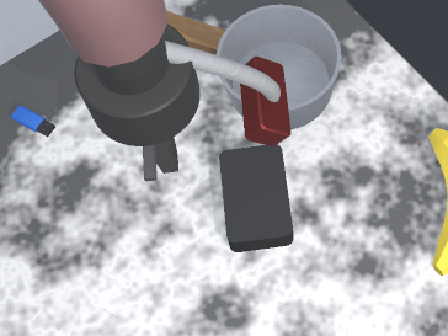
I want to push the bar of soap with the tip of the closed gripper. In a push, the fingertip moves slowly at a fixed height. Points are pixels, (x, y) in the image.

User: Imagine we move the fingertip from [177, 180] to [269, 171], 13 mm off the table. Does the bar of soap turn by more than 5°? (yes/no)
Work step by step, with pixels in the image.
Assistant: In the image, it goes mostly right.
The center of mass is at [256, 197].
The push's line passes above the center of mass.
Pushing right, above the center of mass, turns it clockwise.
Answer: yes
